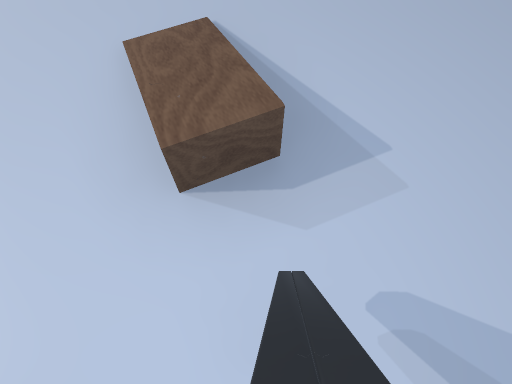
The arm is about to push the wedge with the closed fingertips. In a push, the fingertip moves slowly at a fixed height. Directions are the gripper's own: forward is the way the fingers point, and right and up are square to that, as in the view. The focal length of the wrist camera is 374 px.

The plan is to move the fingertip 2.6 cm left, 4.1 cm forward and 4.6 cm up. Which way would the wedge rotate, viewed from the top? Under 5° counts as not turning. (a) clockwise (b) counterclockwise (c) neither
c

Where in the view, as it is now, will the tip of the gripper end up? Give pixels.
(215, 118)

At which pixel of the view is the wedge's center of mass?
(201, 99)

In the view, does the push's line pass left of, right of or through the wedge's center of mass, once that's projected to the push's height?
Through it
